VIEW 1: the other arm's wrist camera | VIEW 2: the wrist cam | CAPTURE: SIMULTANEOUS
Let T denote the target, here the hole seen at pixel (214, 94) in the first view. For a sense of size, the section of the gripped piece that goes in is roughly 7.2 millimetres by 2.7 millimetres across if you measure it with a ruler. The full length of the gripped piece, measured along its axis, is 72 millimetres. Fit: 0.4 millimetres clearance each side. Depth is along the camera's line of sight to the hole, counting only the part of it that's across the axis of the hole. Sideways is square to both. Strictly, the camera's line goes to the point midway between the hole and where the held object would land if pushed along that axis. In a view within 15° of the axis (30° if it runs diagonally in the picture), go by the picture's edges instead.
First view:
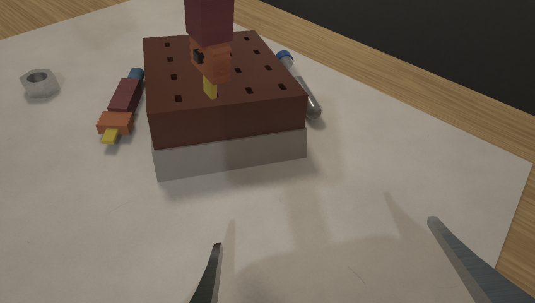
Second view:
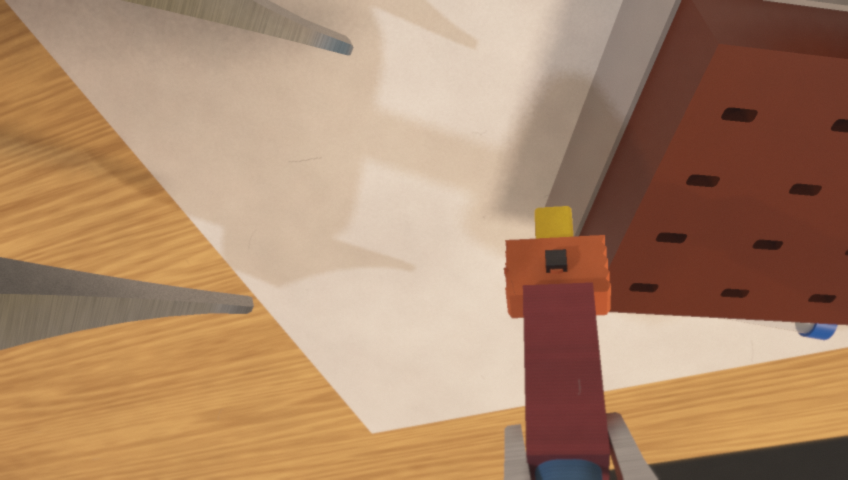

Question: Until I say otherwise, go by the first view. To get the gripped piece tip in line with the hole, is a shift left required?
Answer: no

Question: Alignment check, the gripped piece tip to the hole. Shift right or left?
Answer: right

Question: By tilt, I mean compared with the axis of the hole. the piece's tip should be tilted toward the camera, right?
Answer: yes

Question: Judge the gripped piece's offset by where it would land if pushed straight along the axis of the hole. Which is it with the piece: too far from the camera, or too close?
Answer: Too close to the camera, 45 mm.

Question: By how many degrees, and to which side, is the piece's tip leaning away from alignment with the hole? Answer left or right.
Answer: 3 degrees, left

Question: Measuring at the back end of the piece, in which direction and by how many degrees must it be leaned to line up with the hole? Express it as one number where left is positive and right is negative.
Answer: +3°

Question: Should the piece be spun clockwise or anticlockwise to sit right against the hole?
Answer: clockwise

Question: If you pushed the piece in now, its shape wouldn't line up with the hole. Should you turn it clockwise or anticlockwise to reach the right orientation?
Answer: Turn it clockwise.

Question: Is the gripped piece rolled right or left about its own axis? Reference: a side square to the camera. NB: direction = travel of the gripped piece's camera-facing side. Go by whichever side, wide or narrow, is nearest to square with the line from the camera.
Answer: right
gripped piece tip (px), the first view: (210, 94)
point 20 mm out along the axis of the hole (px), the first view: (212, 58)
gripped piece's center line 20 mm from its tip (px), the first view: (209, 47)
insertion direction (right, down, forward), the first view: [-0.03, 0.79, 0.61]
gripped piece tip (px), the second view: (552, 211)
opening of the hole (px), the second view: (702, 180)
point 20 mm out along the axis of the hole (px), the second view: (732, 241)
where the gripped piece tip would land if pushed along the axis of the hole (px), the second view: (532, 136)
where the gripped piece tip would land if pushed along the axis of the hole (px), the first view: (213, 143)

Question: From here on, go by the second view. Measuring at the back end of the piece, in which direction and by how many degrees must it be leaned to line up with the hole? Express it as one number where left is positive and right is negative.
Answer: -8°

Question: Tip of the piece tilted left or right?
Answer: Right
